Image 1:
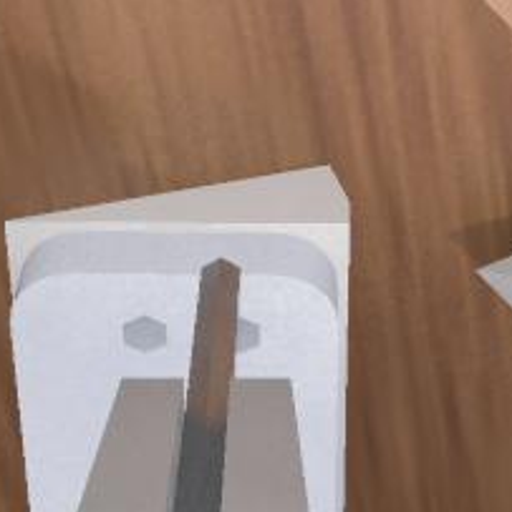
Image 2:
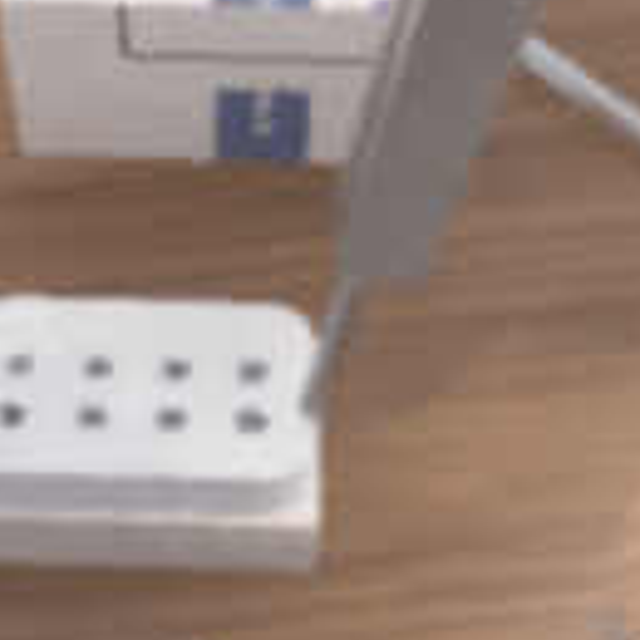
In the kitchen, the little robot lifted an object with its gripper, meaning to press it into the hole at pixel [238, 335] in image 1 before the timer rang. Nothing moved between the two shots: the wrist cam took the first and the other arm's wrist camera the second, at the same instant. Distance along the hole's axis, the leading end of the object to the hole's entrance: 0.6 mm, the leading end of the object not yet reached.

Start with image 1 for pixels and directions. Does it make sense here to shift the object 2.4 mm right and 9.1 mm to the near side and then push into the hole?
No. That move goes the wrong way. Swing the object's rear end 12° to the far side, pivoting on its tip. Shift the object 2.4 mm right and 9.1 mm to the far side. Then slide it straight in.
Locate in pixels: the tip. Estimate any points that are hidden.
(221, 276)
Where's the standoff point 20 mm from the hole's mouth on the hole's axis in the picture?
(230, 463)
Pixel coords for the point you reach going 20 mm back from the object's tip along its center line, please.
(213, 367)
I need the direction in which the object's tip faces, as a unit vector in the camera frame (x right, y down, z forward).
[0.00, -0.25, 0.97]
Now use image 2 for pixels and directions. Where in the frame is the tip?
(313, 411)
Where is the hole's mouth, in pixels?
(249, 421)
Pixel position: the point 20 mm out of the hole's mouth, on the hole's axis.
(251, 314)
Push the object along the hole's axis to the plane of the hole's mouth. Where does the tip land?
(312, 415)
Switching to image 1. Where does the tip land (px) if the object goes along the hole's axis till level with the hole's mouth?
(221, 273)
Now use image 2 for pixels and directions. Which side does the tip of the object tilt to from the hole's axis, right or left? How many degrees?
left, 12°
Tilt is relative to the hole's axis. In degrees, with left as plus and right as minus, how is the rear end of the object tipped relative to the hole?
-12°
